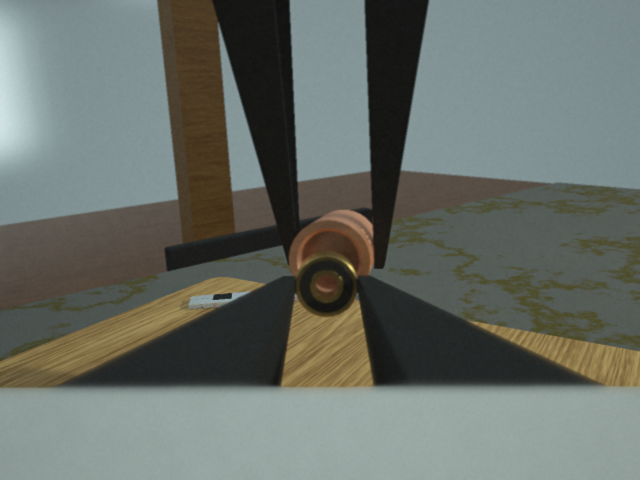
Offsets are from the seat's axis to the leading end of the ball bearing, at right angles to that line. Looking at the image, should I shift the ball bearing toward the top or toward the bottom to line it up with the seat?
Shift it toward the top of the image.

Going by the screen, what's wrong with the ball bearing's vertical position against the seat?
It's low

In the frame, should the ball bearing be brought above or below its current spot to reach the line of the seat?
Above

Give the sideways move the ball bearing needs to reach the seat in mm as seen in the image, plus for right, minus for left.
-0.8 mm

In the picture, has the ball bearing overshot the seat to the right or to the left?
It has overshot to the right.

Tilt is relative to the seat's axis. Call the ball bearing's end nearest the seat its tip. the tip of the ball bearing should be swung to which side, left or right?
right
